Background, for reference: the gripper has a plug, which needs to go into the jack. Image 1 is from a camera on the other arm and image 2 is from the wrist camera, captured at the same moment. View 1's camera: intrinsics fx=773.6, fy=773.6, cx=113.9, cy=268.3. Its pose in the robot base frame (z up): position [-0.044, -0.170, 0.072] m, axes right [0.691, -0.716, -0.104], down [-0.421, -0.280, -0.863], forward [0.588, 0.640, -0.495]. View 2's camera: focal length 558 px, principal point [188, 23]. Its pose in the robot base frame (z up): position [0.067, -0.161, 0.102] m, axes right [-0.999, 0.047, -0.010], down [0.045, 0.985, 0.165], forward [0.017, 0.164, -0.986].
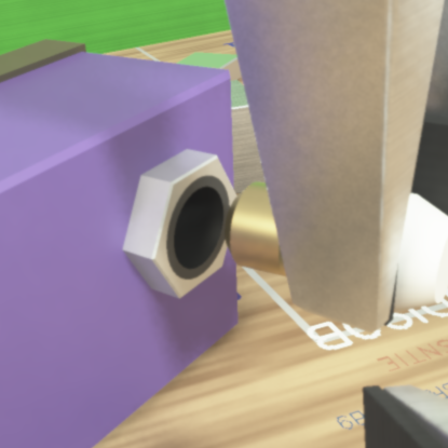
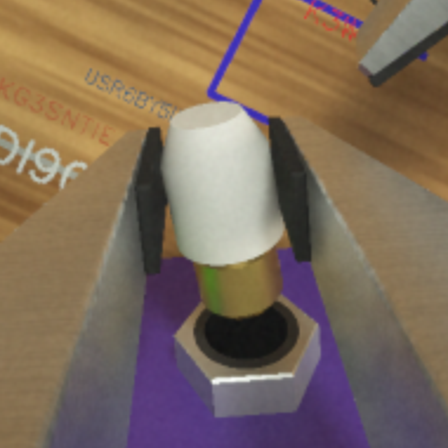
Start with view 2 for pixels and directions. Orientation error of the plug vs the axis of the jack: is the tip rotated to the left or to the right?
right
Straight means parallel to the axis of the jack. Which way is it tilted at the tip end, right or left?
right
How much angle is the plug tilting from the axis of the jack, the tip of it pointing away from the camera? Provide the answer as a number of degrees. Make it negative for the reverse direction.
0
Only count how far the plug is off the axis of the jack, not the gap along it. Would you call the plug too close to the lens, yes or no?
Yes
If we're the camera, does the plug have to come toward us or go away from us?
away from us
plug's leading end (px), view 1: [238, 222]
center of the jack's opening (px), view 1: [199, 228]
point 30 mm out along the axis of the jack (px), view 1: [341, 267]
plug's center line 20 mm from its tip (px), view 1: [343, 242]
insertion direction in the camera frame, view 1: [-0.75, -0.26, 0.61]
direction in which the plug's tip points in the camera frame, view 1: [-0.81, -0.21, 0.54]
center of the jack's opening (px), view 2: [245, 328]
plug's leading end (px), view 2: [243, 298]
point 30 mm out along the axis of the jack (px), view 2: [233, 187]
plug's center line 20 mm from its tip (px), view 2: [223, 202]
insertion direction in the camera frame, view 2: [0.09, 0.98, 0.16]
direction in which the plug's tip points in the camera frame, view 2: [0.20, 0.97, 0.16]
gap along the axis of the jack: 9.2 mm
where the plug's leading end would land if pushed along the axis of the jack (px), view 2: [247, 341]
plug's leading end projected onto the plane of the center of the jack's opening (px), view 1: [198, 211]
